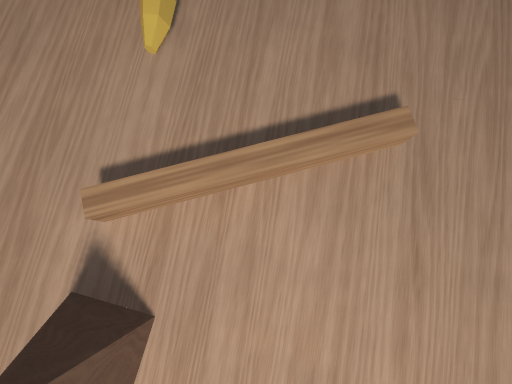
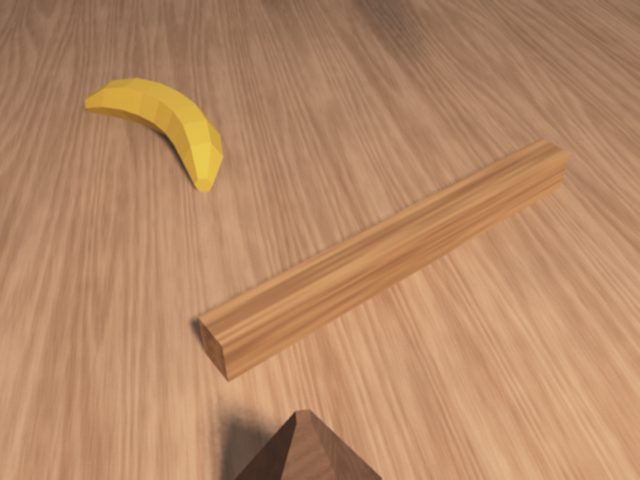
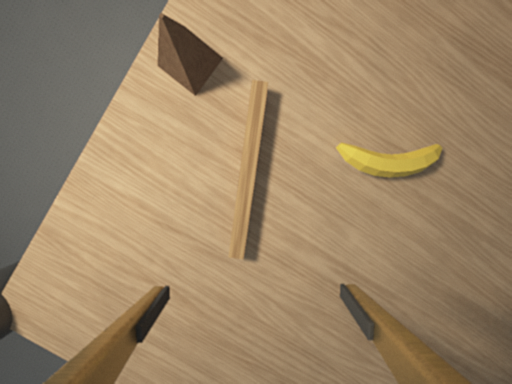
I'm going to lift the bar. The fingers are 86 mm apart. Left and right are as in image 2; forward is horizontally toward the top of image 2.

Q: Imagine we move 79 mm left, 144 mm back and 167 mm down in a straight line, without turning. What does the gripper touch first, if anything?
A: The bar
